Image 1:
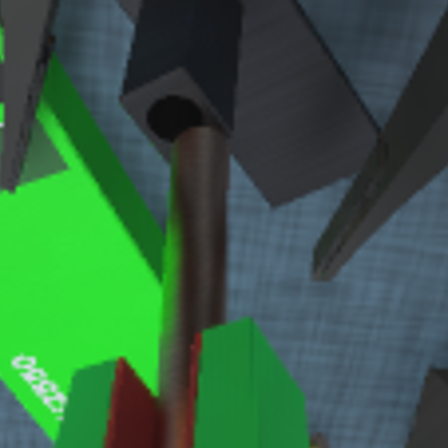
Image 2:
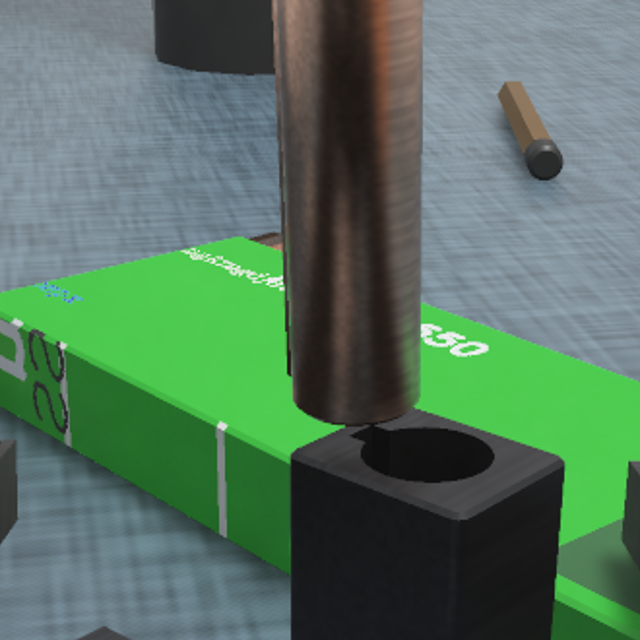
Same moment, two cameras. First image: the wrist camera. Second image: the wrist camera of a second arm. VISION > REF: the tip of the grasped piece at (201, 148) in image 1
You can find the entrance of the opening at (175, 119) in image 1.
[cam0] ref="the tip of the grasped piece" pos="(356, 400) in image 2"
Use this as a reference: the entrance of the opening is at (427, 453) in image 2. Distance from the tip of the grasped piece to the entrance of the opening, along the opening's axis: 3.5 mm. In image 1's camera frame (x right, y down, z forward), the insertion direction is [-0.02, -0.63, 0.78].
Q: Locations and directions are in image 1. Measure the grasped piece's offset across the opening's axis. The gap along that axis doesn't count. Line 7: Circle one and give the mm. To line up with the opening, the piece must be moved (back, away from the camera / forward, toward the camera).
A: Forward, toward the camera, 2.6 mm
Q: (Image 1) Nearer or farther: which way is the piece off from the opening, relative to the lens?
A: Farther
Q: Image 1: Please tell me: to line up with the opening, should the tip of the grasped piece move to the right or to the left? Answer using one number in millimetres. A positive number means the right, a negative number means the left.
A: -4.8
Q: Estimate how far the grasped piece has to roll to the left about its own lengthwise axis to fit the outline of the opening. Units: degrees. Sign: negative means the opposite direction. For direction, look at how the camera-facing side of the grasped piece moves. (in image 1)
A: 5.4
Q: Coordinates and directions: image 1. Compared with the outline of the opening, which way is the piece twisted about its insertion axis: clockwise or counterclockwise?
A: It's twisted clockwise.
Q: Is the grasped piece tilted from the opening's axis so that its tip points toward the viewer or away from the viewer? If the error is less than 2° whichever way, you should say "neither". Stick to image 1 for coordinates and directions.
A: Away
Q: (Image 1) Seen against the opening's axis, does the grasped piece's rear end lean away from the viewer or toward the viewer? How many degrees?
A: 3.0° toward
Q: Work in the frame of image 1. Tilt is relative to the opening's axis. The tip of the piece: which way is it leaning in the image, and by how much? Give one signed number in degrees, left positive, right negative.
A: 2.2°
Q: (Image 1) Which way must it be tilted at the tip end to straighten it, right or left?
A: right
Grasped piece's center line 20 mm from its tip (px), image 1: (198, 222)
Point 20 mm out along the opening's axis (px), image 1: (164, 195)
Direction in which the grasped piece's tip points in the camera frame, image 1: [-0.07, -0.59, 0.80]
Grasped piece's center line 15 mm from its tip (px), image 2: (353, 202)
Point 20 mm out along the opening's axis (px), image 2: (437, 182)
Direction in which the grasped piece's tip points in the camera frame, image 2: [0.03, 0.86, 0.51]
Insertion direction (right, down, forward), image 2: [0.00, 0.89, 0.46]
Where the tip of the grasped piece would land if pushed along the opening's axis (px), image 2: (355, 443)
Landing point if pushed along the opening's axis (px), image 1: (202, 135)
